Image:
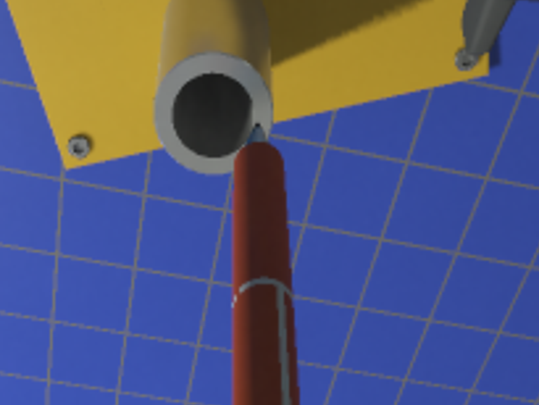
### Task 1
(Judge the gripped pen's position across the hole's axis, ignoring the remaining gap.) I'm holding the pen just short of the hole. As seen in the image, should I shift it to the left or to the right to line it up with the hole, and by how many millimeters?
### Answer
To the left, 9.0 mm
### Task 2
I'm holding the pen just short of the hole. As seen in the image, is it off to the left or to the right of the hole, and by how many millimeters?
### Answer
To the right, 9.0 mm
